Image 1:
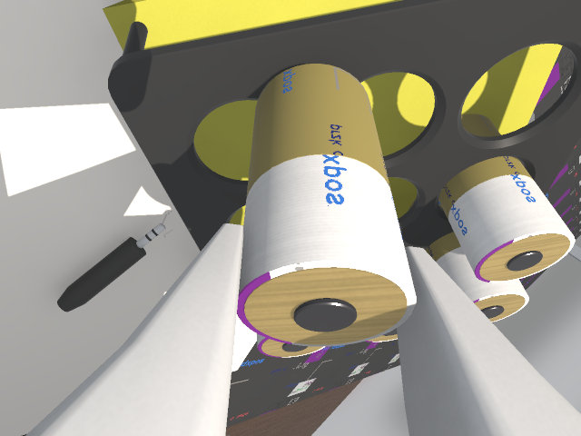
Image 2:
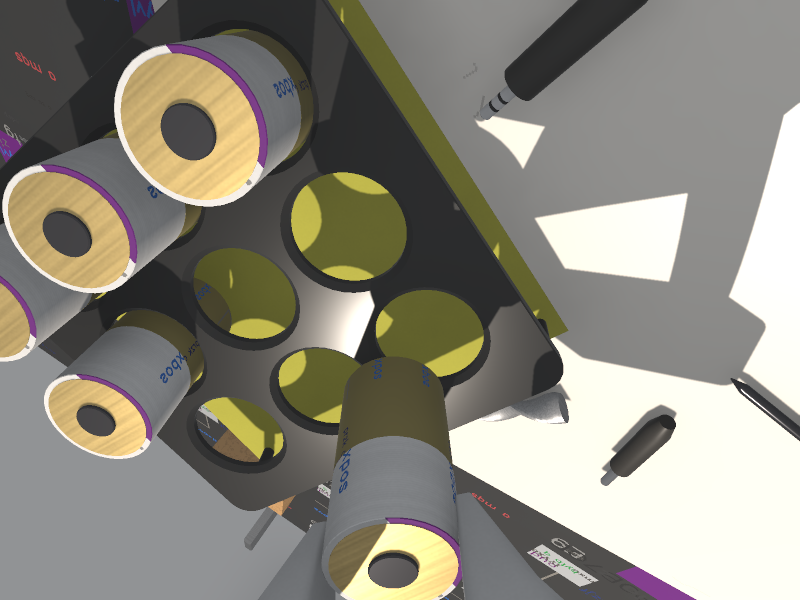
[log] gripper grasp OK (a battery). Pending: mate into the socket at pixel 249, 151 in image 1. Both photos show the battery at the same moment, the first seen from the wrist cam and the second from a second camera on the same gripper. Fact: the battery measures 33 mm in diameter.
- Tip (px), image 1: (312, 117)
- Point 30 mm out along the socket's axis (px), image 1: (256, 225)
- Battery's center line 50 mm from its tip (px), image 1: (321, 262)
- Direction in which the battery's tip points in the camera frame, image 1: [0.00, -0.76, 0.65]
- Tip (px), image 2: (393, 397)
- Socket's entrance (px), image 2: (428, 341)
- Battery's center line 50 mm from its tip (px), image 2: (393, 527)
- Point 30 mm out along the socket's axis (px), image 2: (420, 405)
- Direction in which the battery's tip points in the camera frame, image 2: [0.00, -0.47, 0.88]
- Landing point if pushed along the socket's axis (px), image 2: (395, 390)
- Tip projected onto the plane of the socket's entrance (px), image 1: (310, 110)

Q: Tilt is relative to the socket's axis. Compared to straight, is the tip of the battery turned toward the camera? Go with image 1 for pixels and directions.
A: No

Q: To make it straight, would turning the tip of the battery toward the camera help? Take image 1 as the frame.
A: Yes

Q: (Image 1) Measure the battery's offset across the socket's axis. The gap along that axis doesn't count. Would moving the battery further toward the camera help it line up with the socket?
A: No

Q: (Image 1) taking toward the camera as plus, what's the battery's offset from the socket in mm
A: +11 mm

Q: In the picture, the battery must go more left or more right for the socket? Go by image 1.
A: More left

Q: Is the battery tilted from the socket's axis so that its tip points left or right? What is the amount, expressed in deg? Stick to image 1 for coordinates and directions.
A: Right, 6.9°

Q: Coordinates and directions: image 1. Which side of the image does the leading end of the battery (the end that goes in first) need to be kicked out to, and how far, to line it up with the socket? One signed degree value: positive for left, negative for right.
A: 6.9°

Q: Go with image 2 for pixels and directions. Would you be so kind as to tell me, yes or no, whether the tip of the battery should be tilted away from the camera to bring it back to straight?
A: No

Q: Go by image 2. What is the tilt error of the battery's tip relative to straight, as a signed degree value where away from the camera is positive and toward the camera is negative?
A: +2.4°
